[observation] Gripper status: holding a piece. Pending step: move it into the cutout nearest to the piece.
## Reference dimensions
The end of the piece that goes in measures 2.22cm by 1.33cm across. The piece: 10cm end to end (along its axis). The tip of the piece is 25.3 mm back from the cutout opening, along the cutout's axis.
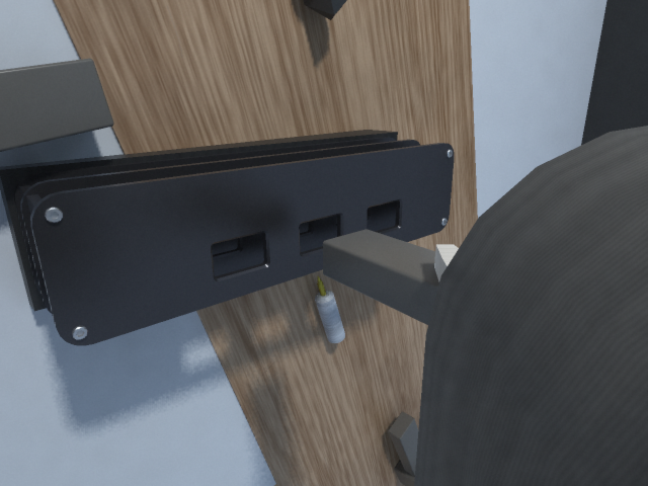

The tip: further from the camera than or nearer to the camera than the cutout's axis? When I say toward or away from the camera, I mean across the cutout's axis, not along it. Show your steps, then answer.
Tip at [345, 251], cutout at [322, 234]
Gap along the axis ≈ 25.3 mm
Pushed straight in, it lands at [304, 234]
Its miss has a component of 16.4 px nearer to the camera
Scale that way ≈ 1.81 px/mm
Offset = 16.4 / 1.81 = 9.1 mm
Answer: nearer
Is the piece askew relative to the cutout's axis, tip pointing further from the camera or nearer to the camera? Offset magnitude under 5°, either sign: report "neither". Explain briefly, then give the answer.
If it were straight, the piece would be seen about 46° from end-on
It's seen about 45° from end-on
Its tail end leans 46 - 45 = 1° nearer to the camera, so its tip points further from the camera
Answer: neither
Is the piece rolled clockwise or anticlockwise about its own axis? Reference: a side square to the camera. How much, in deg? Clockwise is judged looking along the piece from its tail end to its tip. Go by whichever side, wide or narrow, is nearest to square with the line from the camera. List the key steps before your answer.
Across its tip, its midline runs from [345, 266] to [345, 235]
Square to the camera, that would run from [339, 266] to [351, 236]
So it's rolled about 29° anticlockwise
Answer: 29° anticlockwise
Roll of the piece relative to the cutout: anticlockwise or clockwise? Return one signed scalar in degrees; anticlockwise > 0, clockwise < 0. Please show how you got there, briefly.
Across its tip, its midline runs from [345, 266] to [345, 235]
Matched to the cutout, that would run from [345, 266] to [345, 235]
So it's rolled about 0°
Answer: 0
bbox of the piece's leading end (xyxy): [322, 230, 365, 273]
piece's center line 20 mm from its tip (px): [384, 266]
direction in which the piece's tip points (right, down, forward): [-0.64, -0.25, 0.73]
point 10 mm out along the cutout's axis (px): [337, 240]
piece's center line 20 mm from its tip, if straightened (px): [384, 266]
